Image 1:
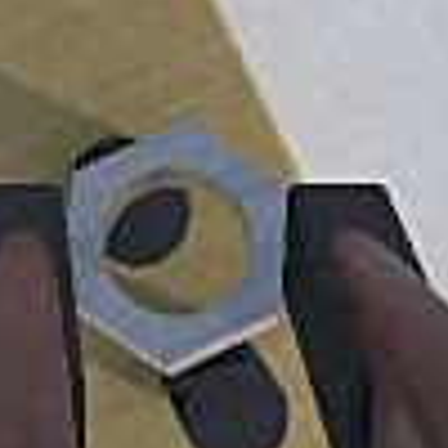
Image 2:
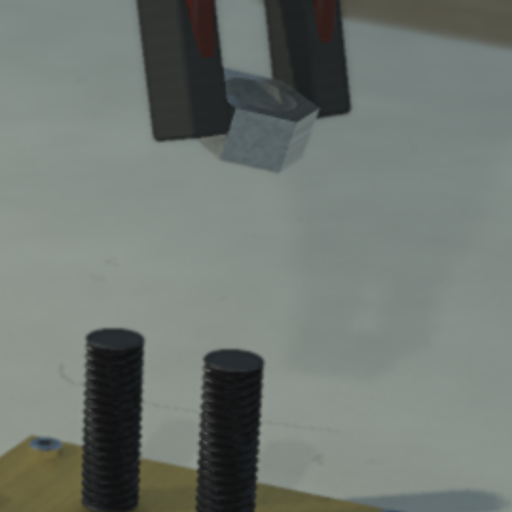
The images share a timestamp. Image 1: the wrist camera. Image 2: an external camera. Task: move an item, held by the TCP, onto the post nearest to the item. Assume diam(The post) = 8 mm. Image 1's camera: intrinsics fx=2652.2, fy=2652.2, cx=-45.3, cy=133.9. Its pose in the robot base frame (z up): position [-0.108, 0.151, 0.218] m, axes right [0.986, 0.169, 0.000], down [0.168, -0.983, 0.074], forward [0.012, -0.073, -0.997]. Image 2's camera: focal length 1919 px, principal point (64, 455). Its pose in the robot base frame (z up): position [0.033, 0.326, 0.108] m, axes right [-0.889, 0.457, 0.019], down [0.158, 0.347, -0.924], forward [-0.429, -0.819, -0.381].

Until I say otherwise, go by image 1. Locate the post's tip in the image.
(138, 214)
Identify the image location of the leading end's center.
(176, 258)
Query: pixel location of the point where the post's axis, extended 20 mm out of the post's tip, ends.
(160, 246)
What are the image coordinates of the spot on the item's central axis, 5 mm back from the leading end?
(175, 245)
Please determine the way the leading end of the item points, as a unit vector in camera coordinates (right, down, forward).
[0.08, 0.20, 0.98]
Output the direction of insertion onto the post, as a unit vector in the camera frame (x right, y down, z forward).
[0.00, -0.07, 1.00]
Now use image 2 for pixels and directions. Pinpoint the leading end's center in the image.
(243, 146)
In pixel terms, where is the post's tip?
(233, 358)
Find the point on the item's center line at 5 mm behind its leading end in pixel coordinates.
(255, 108)
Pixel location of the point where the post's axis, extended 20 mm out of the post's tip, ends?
(242, 203)
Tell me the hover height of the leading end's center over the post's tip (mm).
27.2
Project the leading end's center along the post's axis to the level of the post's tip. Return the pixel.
(231, 359)
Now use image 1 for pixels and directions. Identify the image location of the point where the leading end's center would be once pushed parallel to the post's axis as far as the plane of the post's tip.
(144, 212)
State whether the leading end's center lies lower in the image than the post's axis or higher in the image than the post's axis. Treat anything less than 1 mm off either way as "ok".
ok
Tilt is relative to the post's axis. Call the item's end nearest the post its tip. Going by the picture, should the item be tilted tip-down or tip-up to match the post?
tip-up
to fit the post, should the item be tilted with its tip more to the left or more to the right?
left
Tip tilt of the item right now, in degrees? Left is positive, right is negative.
-4.9°
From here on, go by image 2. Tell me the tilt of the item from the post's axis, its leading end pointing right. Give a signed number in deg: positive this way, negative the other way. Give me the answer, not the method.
-14.1
